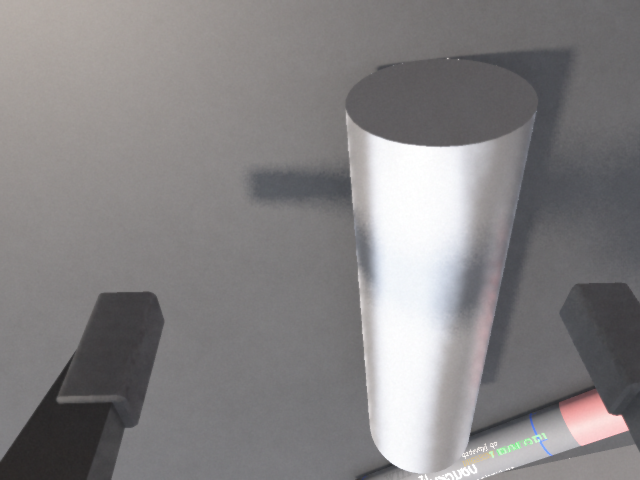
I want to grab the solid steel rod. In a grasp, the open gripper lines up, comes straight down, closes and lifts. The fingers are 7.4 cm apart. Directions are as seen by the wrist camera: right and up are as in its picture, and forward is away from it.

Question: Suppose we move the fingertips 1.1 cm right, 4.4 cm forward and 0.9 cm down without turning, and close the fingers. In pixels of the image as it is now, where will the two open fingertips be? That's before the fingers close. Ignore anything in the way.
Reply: (255, 319) and (526, 314)

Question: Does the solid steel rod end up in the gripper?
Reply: Yes

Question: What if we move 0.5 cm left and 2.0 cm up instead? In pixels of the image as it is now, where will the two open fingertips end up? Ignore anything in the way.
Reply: (131, 198) and (535, 192)

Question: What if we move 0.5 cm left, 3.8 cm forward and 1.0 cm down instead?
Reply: (188, 323) and (471, 318)
